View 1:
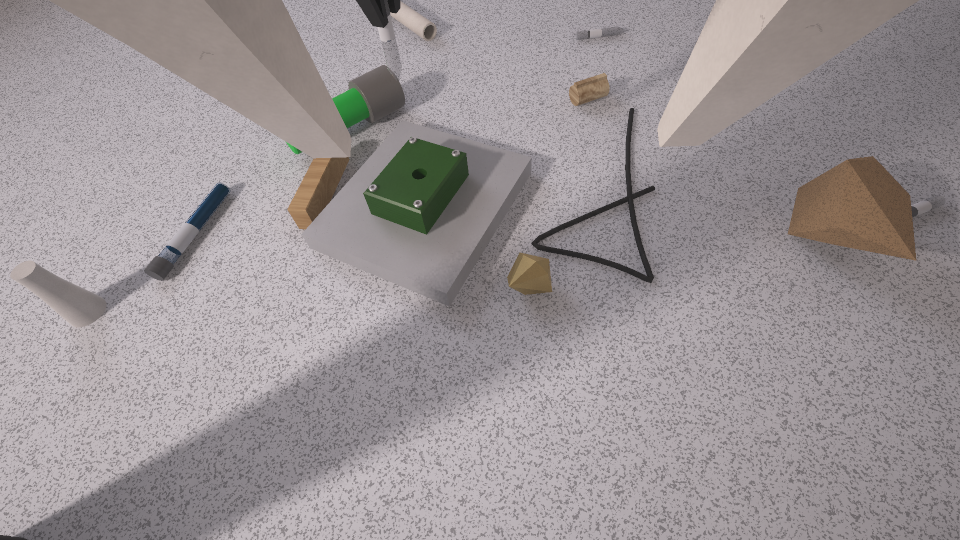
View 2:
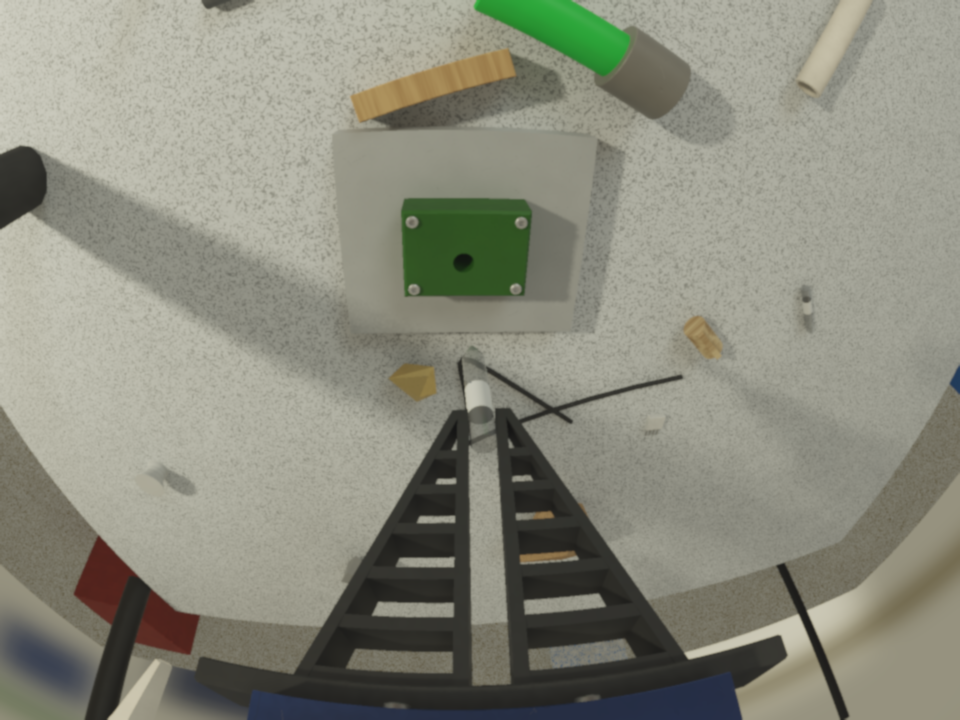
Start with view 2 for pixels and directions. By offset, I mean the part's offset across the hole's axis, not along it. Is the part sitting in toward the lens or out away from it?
out
